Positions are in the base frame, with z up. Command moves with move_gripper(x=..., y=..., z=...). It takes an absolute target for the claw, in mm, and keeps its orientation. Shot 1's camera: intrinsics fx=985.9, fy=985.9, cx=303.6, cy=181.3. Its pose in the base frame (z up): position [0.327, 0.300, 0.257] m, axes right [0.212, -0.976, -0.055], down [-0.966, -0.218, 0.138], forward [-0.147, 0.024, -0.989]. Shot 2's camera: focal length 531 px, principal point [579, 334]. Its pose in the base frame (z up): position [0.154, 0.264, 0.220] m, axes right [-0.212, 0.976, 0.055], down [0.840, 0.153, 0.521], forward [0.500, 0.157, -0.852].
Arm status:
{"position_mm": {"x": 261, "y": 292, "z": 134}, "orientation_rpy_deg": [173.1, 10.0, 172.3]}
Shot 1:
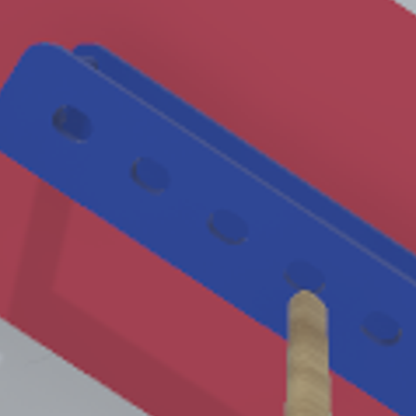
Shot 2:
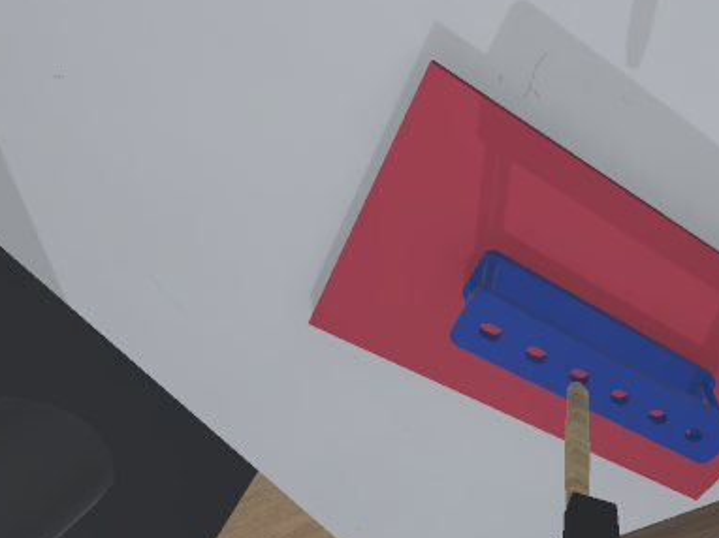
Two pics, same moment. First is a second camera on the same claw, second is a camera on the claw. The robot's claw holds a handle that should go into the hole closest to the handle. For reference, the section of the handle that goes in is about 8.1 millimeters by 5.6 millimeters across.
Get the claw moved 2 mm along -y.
move_gripper(x=261, y=290, z=134)
